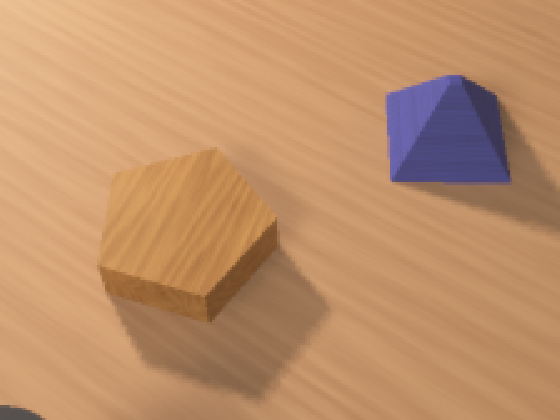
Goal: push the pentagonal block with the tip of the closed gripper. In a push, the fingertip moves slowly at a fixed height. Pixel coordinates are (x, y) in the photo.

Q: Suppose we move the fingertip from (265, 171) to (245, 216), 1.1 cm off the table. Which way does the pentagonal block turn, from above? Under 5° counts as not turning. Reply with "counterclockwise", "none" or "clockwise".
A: clockwise
